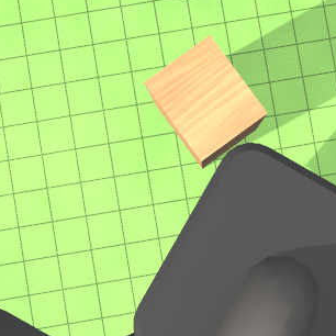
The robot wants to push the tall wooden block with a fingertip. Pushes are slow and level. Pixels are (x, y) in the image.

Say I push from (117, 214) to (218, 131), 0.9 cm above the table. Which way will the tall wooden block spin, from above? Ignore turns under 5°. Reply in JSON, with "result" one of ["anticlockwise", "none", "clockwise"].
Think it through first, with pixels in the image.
In the image, it goes mostly right.
The center of mass is at (205, 108). Projected to the push's height, it's at (205, 115).
The push's line passes below the center of mass.
Pushing right, below the center of mass, turns it counterclockwise.
Answer: {"result": "anticlockwise"}
